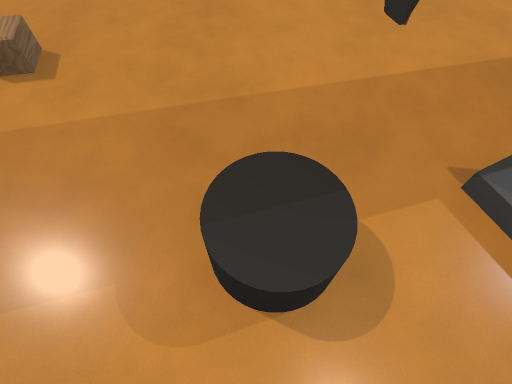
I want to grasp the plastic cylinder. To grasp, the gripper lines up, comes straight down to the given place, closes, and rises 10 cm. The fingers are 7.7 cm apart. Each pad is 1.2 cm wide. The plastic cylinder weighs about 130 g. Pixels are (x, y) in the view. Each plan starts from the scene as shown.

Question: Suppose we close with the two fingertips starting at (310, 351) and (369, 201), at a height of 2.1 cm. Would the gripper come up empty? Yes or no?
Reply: Yes

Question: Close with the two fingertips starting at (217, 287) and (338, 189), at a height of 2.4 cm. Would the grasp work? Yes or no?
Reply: Yes

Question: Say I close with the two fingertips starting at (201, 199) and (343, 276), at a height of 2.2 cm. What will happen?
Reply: It's held firmly, and lifts cleanly.
